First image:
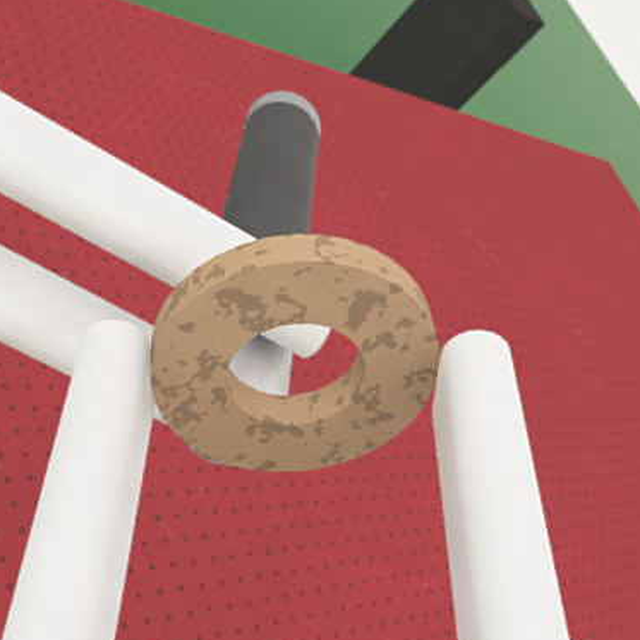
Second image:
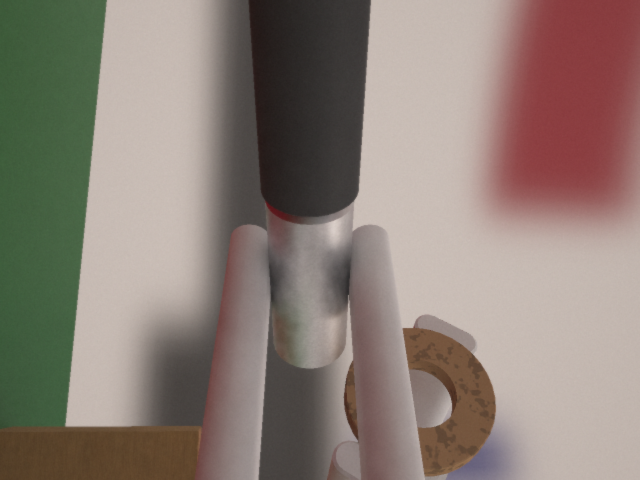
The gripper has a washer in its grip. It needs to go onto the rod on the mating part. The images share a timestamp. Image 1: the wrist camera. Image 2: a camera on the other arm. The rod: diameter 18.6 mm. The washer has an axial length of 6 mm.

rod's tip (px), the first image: (228, 433)
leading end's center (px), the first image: (292, 347)
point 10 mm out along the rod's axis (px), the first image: (221, 473)
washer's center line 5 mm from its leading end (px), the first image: (295, 371)
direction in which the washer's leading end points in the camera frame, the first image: [-0.08, -0.68, 0.73]
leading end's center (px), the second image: (420, 392)
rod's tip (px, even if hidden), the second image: (309, 344)
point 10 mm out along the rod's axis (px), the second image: (309, 368)
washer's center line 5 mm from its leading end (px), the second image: (417, 400)
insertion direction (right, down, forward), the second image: [0.00, -0.77, -0.64]
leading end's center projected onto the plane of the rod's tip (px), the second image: (426, 360)
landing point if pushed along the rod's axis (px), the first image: (297, 297)

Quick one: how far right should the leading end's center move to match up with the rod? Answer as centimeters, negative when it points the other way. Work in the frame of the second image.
-3.0

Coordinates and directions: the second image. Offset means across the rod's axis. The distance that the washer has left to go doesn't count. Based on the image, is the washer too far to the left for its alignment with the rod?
No

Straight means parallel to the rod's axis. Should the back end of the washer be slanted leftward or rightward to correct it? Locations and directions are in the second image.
It should be slanted rightward.

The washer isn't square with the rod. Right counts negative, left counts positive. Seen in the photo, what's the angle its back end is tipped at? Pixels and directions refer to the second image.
3°

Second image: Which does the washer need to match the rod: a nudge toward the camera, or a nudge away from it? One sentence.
It needs a nudge away from the camera.

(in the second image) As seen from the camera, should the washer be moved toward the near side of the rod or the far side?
far

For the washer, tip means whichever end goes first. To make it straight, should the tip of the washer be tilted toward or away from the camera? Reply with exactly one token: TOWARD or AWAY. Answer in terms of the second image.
AWAY

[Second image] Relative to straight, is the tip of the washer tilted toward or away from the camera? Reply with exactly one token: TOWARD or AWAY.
TOWARD

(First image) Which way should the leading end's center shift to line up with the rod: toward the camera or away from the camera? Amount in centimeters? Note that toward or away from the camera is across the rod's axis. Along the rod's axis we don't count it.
away, 2.9 cm

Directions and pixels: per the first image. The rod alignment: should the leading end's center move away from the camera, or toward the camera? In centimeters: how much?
away, 2.9 cm

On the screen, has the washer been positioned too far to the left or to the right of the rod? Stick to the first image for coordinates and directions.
It has been positioned too far to the right.

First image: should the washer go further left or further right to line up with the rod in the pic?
further left
